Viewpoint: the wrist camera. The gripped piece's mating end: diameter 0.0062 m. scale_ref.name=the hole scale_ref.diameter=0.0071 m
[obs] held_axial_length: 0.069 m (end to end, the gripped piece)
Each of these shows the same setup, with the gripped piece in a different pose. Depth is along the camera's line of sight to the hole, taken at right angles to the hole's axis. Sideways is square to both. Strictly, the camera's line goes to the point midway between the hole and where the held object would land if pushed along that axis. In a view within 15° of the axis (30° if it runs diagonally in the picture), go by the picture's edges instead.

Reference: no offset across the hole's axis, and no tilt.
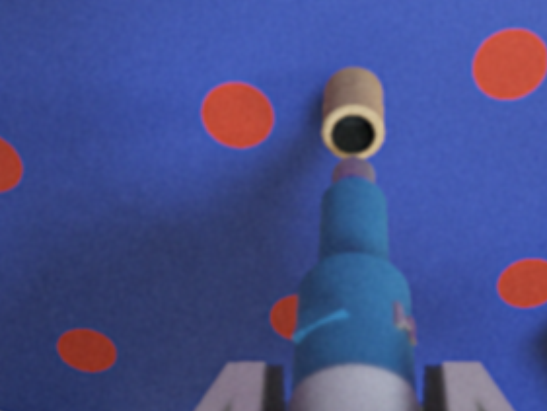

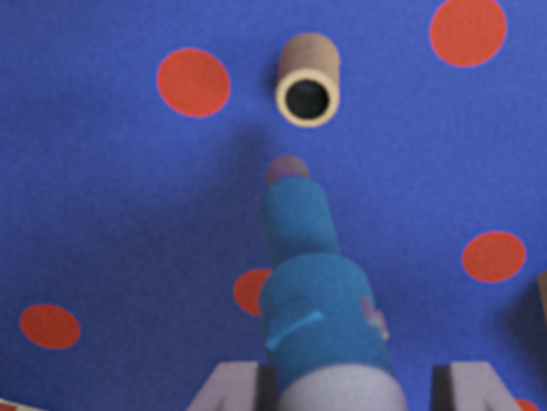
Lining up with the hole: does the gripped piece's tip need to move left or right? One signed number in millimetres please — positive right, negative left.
2.3
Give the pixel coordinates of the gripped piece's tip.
(286, 170)
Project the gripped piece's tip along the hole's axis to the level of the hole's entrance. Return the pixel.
(290, 124)

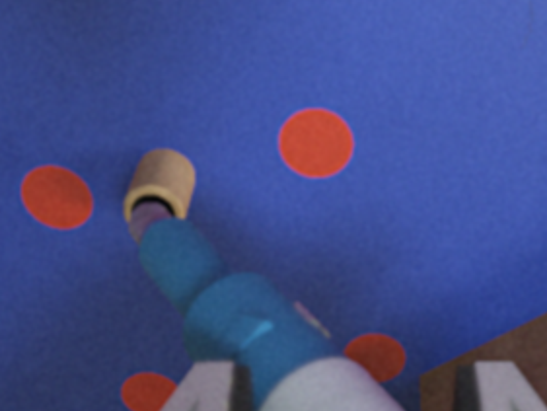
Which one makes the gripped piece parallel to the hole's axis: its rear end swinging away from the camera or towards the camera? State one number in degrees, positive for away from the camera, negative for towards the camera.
14
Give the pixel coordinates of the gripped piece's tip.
(146, 219)
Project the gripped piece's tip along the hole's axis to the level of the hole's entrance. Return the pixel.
(157, 185)

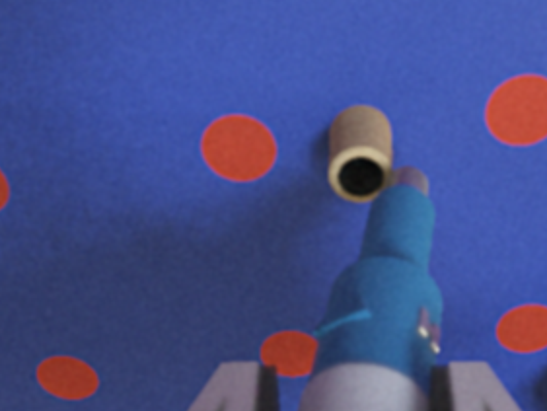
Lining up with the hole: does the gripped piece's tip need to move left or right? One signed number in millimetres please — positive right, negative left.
-6.8
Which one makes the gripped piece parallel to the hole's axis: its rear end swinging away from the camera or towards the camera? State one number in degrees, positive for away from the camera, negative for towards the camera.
2
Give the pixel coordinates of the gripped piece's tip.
(407, 181)
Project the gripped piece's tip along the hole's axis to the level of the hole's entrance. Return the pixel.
(407, 177)

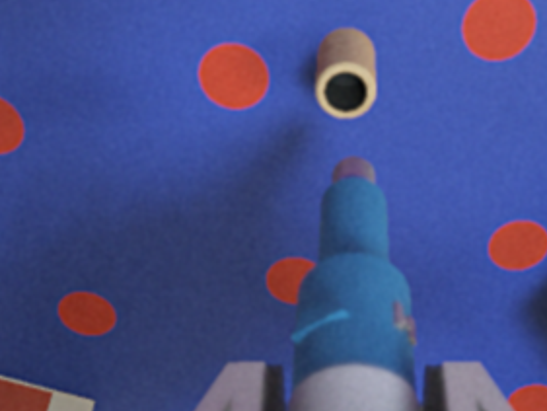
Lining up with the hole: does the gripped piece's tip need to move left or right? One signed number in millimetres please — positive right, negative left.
-1.2
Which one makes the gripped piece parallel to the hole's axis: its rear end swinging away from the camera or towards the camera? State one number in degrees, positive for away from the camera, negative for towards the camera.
0
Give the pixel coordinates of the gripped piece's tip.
(353, 171)
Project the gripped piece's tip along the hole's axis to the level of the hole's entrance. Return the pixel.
(353, 106)
